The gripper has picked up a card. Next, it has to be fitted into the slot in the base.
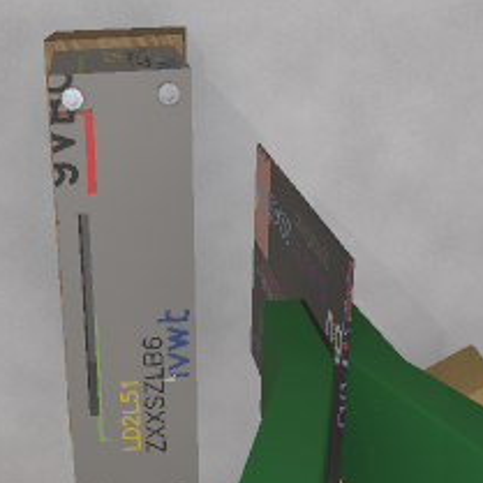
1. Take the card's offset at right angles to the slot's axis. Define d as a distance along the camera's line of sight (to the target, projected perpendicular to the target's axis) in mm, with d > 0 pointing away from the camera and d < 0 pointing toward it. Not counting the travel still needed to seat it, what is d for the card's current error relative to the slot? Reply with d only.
-7.9
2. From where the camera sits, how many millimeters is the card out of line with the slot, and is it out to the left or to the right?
44.4 mm, to the right
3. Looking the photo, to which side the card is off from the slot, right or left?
Right
